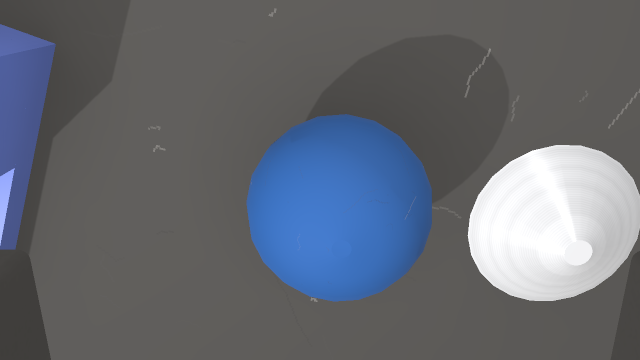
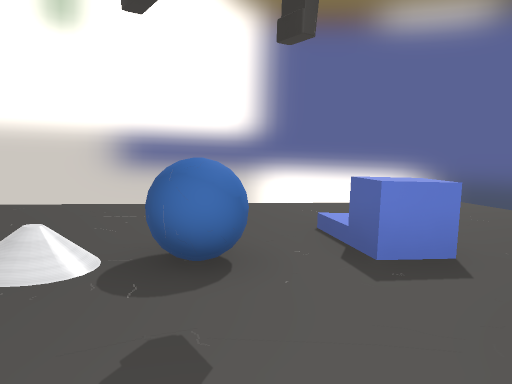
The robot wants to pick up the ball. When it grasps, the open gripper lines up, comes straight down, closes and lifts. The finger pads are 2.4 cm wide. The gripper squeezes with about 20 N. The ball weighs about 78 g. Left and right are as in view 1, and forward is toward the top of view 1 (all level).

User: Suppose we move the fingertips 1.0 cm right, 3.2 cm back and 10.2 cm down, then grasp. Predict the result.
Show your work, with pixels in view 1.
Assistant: Open fingertips: (236, 231) and (481, 231)
Their height above the table: 3.4 cm
Way in: clear.
The fingers overlap it by 2.9 cm from their tips.
Width at the pads: 6.2 cm
Once gripped, the pads press on it about 10° from head-on.
Weight: about 78 g
Center of mass: (339, 207), 0.8 cm horizontally from the middle of where it's gripped
The pads can hold that.
Answer: It's held firmly, and lifts cleanly.

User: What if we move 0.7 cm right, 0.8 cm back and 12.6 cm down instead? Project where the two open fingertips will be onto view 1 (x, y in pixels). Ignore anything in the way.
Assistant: (233, 145) and (461, 144)

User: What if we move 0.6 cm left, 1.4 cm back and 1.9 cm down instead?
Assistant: (78, 331) and (521, 332)
